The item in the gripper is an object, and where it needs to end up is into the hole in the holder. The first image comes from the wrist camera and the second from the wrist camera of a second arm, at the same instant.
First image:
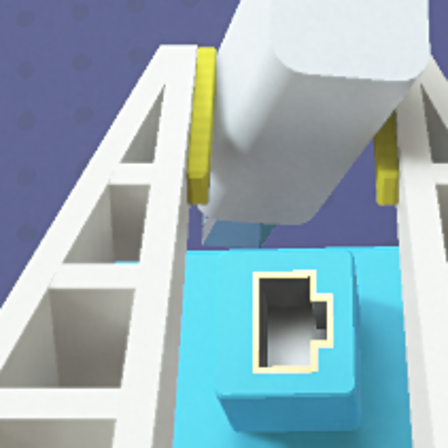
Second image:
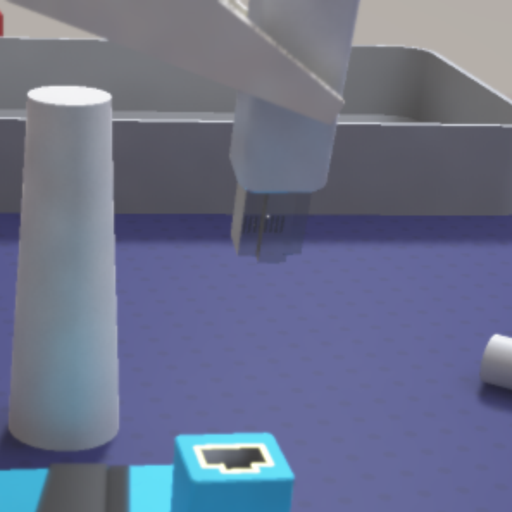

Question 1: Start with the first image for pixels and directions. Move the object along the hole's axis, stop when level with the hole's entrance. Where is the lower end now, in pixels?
(261, 297)
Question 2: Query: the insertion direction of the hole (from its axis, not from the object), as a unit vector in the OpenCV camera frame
[0.07, 0.51, 0.85]
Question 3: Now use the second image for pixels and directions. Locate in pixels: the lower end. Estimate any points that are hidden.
(265, 245)
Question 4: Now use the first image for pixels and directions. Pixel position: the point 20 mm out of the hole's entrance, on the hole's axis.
(273, 278)
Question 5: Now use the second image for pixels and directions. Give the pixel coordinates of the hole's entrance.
(233, 455)
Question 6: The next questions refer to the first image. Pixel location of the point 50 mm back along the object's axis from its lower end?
(332, 22)
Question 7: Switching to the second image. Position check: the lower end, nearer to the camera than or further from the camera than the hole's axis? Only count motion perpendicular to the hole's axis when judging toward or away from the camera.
further
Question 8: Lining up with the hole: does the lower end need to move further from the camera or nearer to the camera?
nearer
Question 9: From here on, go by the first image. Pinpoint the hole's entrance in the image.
(284, 321)
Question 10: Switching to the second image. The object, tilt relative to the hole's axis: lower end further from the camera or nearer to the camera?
further
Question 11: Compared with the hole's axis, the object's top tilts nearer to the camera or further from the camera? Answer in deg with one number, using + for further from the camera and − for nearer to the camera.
-15.9
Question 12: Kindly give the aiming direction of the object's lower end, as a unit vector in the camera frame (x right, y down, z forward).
[-0.06, 0.70, 0.71]
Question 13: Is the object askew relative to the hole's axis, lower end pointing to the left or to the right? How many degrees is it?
left, 2.8 deg
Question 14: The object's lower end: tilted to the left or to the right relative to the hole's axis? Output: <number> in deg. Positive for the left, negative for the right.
2.8
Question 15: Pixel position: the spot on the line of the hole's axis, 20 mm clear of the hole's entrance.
(241, 360)
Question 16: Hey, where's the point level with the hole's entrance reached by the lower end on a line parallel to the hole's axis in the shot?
(246, 447)
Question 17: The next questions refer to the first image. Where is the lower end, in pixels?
(231, 198)
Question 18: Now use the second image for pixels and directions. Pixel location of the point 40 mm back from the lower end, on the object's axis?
(298, 33)
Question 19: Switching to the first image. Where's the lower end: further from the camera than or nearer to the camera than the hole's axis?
further
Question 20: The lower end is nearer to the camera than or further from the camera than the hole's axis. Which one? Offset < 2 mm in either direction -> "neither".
further
